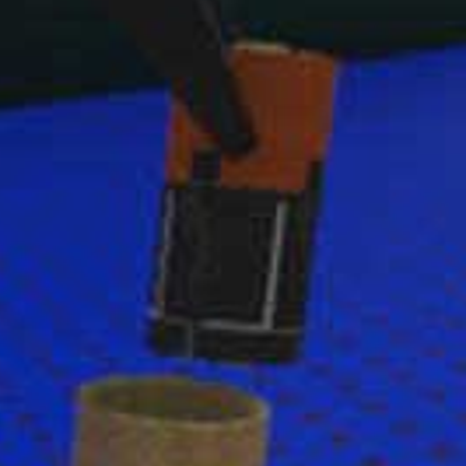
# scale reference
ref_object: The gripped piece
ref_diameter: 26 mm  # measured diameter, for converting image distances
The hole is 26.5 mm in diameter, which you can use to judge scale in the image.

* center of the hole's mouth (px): (173, 397)
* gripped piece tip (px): (221, 355)
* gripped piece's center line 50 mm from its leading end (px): (257, 54)
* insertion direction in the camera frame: [-0.04, 0.96, 0.28]
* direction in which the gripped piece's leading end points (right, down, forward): [-0.08, 0.98, 0.19]
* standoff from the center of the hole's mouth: 5 mm
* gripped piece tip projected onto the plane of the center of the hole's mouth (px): (218, 385)

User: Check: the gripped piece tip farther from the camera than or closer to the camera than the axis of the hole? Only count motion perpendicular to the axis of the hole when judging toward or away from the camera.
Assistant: farther

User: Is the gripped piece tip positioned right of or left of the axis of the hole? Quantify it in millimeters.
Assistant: right, 7 mm

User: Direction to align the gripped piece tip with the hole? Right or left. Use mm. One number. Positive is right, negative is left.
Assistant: -7

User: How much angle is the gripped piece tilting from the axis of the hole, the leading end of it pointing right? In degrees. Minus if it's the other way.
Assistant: -1

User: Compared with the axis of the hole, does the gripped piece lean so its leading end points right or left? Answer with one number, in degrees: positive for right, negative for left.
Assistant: -1

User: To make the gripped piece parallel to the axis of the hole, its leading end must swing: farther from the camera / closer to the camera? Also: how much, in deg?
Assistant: farther, 6°

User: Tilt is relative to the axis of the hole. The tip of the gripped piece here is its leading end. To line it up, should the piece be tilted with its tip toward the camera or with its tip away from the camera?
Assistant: Tilt it 6° with its tip away from the camera.
